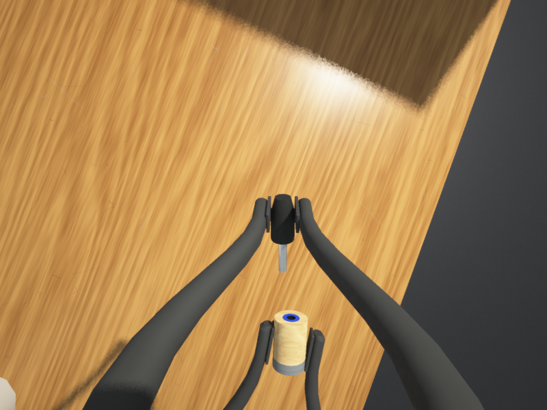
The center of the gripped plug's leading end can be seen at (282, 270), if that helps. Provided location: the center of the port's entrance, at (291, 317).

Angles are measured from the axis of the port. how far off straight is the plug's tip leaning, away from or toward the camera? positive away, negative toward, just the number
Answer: +19°

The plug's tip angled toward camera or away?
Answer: away

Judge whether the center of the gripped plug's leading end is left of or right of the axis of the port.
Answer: Left

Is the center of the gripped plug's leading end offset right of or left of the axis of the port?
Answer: Left

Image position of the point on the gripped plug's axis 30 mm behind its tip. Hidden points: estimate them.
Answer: (282, 214)

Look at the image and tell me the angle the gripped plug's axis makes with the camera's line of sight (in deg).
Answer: 52°

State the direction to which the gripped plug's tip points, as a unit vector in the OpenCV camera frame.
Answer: [0.01, 0.91, 0.42]

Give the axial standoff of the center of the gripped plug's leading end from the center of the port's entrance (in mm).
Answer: 22.3 mm

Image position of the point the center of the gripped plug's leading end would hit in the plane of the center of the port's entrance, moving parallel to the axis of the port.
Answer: (280, 315)

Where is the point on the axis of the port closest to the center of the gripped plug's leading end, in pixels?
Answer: (293, 272)
